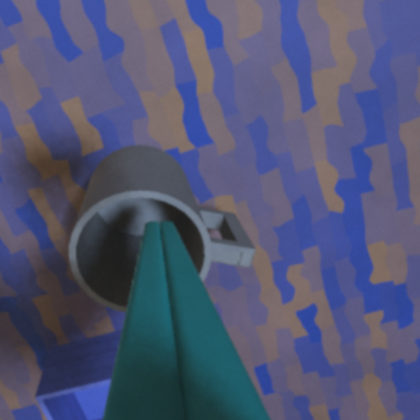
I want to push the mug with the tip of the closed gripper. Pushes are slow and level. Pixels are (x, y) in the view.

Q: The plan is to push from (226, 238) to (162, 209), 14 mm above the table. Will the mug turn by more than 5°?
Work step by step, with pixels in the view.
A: In the view, it goes mostly left.
The center of mass is at (149, 215). Projected to the push's height, it's at (148, 202).
The push's line passes through the center of mass.
Pushing left, through the center of mass, slides it with almost no turn.
Answer: No
